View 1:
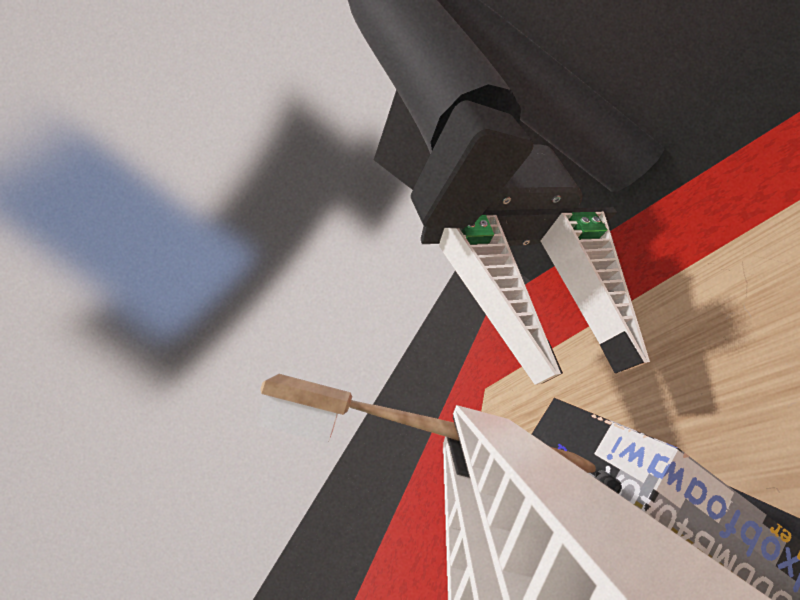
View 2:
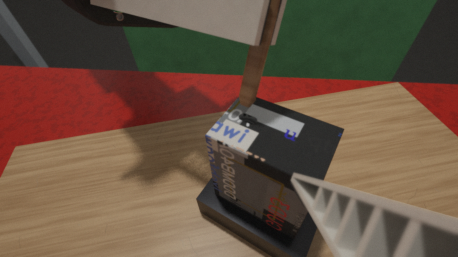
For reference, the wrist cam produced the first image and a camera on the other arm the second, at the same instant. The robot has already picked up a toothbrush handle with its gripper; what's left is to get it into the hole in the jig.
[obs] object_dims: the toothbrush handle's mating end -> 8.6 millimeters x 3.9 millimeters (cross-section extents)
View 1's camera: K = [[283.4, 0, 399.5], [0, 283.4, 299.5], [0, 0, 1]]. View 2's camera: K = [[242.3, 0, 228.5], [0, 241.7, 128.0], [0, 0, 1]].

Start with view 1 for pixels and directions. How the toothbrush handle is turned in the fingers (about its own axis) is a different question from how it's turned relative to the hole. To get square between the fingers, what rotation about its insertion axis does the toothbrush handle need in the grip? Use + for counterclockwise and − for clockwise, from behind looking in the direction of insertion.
-15.8°
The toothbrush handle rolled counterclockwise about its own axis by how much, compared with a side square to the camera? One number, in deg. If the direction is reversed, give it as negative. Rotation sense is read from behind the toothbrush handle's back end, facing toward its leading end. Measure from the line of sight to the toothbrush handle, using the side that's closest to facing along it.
-15.8
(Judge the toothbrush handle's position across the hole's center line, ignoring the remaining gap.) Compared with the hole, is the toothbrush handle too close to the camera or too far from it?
Too close
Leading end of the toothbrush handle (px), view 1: (589, 465)
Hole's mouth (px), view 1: (607, 482)
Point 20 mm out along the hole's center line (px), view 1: (560, 447)
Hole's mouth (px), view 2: (247, 118)
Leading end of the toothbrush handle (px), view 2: (245, 105)
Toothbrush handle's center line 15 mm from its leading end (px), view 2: (252, 75)
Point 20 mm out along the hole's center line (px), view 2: (248, 88)
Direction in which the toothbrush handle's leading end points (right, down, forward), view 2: [-0.18, 0.84, 0.51]
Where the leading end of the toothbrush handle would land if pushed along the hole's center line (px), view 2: (245, 118)
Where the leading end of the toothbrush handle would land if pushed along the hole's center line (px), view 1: (611, 482)
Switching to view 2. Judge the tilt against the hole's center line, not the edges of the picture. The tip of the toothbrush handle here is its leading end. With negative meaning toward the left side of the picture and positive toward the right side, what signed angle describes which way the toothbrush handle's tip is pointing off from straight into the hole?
-10.9°
